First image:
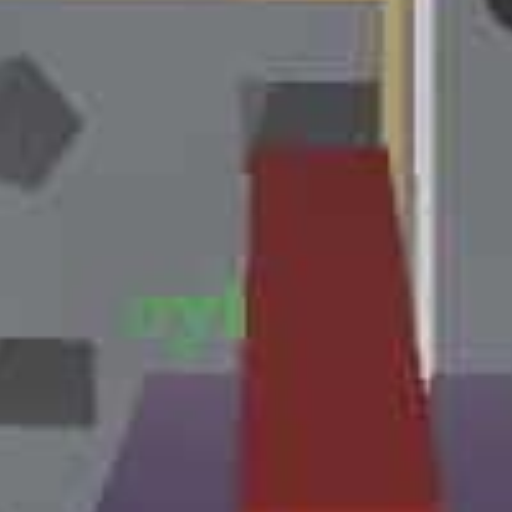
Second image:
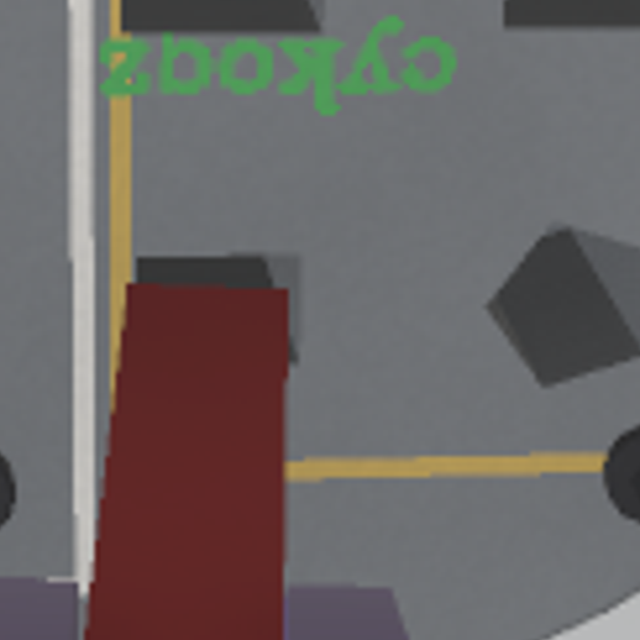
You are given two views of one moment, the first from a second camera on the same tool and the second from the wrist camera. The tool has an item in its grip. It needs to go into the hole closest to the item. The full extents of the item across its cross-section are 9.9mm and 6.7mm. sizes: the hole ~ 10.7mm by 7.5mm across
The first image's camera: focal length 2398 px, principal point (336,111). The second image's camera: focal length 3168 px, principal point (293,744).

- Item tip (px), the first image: (319,190)
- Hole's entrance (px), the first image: (309,128)
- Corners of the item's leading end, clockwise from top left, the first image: (251,146), (387,145), (387,233), (252,234)
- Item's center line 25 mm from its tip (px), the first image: (326,312)
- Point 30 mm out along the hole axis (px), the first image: (261,290)
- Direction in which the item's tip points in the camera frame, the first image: [-0.02, -0.27, 0.96]
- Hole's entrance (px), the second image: (218,311)
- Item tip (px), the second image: (206,337)
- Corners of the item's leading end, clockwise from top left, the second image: (127,283), (288,289), (284,389), (125,383)
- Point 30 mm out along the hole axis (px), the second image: (269,494)
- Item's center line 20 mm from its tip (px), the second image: (196,483)
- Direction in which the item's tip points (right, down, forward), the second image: [0.00, -0.52, 0.85]
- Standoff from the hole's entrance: 8.7 mm
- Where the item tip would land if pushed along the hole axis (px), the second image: (194,289)
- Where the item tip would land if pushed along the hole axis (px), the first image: (331,147)
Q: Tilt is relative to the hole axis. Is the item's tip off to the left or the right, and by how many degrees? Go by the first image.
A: The left, 5°
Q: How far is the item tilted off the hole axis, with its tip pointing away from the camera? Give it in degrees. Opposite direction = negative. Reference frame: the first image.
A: 6
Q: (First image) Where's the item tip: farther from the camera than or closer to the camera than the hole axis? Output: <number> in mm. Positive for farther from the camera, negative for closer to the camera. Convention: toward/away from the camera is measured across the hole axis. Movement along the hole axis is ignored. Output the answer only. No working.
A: 1.0
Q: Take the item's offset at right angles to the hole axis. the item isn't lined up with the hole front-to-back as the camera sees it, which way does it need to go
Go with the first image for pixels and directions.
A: forward, toward the camera
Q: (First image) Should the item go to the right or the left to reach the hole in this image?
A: The left
